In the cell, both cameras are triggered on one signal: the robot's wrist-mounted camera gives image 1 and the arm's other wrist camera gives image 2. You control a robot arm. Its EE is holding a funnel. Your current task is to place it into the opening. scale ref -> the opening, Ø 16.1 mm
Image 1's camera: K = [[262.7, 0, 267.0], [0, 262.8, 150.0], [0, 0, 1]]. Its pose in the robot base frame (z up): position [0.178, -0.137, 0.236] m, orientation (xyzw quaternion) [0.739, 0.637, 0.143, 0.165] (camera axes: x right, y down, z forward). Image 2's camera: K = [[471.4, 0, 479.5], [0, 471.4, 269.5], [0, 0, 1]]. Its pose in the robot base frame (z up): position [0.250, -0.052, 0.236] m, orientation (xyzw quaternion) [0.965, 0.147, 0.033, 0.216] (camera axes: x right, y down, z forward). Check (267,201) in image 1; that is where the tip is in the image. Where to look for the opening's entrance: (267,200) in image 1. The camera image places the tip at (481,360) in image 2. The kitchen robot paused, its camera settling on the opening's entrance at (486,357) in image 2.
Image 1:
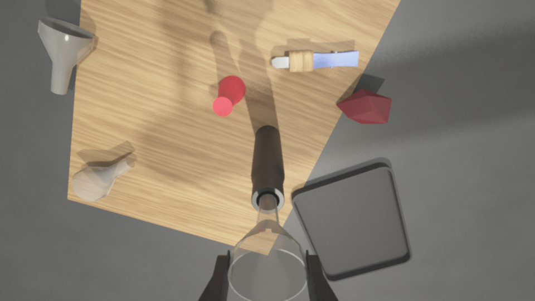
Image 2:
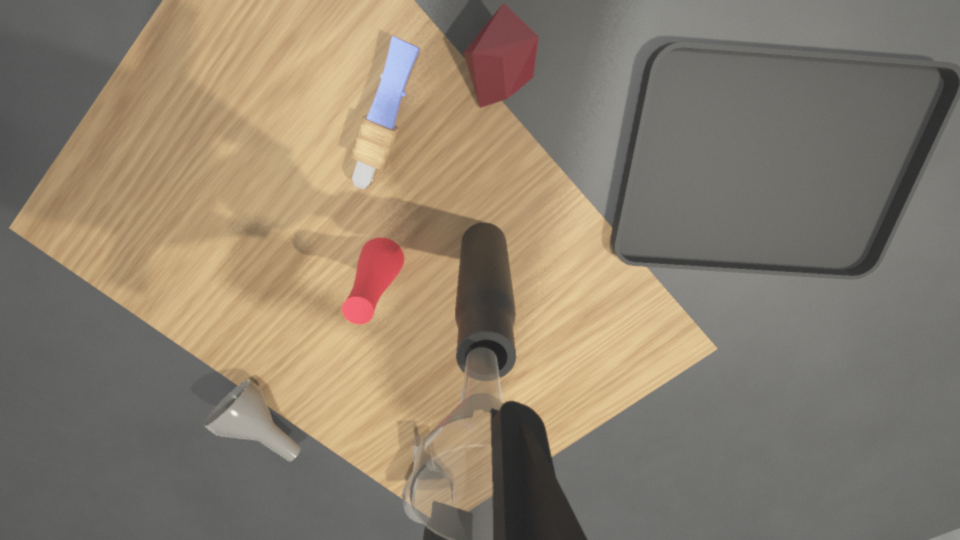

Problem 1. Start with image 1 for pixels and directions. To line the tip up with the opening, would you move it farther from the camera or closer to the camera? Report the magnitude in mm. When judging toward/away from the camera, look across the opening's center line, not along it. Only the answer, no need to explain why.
2 mm farther
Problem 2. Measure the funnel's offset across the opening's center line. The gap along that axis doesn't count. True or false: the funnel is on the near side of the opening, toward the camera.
True
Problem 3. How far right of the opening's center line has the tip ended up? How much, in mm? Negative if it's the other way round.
0
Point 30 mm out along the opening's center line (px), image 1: (267,232)
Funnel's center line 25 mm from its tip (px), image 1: (267,227)
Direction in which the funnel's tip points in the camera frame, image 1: [0.00, -0.43, 0.90]
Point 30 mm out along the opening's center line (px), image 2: (487,413)
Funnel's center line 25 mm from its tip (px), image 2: (481,406)
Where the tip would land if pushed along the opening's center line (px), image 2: (481,355)
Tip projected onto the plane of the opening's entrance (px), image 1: (267,198)
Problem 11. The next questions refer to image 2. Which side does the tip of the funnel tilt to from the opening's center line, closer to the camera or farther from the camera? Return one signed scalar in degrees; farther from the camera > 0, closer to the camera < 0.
0
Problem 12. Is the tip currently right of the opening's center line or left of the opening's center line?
Left
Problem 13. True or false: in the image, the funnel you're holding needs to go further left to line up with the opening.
False
